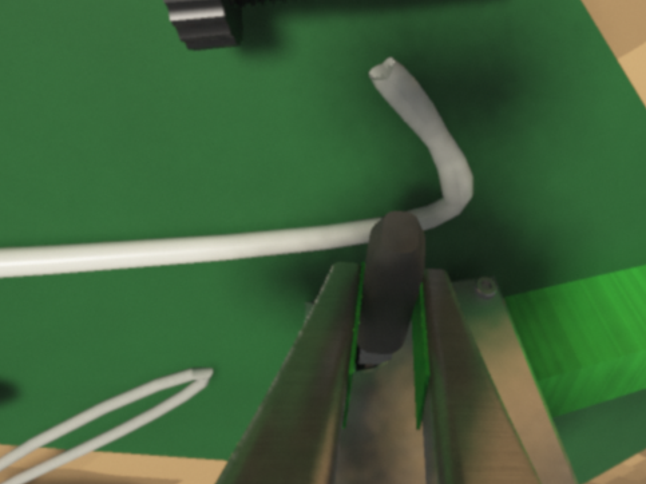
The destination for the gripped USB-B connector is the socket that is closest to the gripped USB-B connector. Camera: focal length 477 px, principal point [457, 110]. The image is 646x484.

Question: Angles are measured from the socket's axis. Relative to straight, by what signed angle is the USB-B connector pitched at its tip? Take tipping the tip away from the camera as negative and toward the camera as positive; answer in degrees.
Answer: -4°
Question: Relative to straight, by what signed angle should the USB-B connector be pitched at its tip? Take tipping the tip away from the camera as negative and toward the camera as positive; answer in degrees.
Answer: +4°
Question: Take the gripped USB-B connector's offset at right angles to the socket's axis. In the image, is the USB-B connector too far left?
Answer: No
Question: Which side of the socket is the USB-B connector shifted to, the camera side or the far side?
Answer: The camera side, 4.1 mm.
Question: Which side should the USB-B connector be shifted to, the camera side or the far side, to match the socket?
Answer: The far side, 4.1 mm.
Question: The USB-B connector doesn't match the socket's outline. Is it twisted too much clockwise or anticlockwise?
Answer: clockwise
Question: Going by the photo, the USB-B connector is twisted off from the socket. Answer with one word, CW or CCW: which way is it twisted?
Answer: CW
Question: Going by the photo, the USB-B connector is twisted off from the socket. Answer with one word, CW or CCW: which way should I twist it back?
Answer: CCW
